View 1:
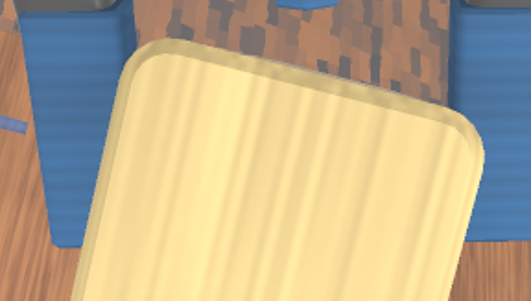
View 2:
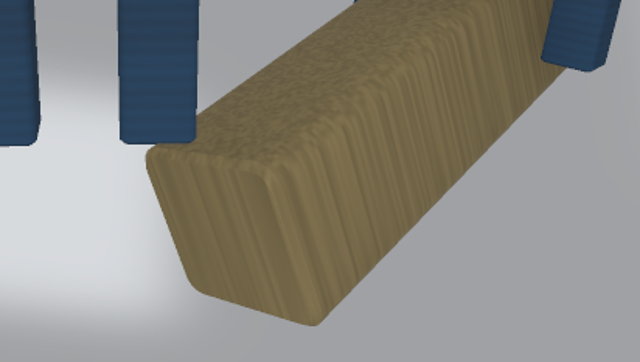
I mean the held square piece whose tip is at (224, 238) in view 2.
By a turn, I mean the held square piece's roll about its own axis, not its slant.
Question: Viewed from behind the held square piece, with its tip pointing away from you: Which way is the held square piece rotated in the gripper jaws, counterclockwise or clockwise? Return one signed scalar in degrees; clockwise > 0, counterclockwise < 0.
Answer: 15
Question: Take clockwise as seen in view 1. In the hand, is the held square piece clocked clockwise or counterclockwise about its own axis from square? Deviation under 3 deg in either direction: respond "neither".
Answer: Clockwise
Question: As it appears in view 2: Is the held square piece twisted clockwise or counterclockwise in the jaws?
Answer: Counterclockwise
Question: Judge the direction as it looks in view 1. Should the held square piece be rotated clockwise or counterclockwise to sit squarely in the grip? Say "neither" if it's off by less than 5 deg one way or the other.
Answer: Counterclockwise
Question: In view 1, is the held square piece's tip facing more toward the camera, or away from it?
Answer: Away
